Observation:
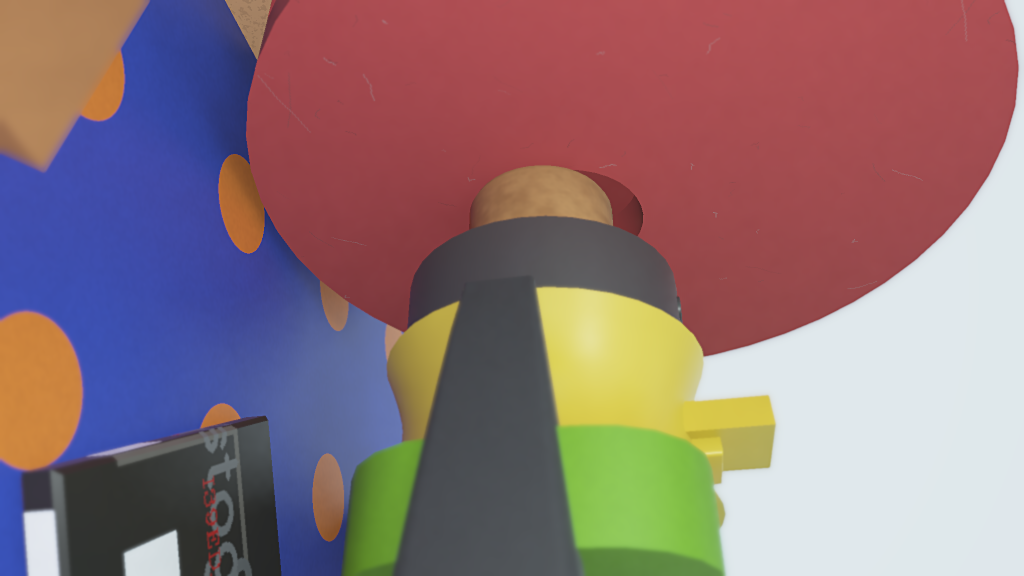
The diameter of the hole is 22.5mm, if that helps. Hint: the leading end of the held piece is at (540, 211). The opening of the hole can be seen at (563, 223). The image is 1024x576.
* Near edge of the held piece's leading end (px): (538, 165)
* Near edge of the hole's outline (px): (562, 169)
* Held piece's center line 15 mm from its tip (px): (542, 300)
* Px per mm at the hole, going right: 7.1
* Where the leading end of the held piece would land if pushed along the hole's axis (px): (540, 210)
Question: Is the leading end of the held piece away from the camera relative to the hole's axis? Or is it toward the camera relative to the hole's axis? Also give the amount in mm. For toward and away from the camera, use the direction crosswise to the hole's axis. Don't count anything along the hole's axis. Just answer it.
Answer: Toward, 3.1 mm
